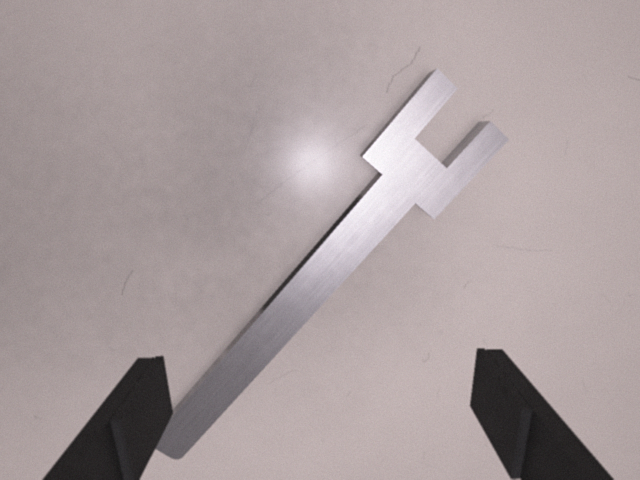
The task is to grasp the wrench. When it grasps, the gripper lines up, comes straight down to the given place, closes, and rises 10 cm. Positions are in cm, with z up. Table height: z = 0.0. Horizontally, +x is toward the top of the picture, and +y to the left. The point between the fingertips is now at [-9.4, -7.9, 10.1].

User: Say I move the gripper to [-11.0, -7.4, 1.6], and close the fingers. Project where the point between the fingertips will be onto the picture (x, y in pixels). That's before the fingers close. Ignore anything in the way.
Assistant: [309, 302]

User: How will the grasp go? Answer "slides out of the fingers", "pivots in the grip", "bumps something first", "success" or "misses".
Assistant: misses

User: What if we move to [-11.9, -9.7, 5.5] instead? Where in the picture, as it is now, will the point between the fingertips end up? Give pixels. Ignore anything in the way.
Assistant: [360, 360]

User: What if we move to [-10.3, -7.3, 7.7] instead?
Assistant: [303, 360]

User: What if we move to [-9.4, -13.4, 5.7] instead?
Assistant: [449, 310]

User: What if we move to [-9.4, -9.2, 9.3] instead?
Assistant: [361, 364]

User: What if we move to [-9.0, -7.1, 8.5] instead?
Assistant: [296, 340]

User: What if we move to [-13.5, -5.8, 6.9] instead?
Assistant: [268, 414]

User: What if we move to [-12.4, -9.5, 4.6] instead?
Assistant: [353, 357]
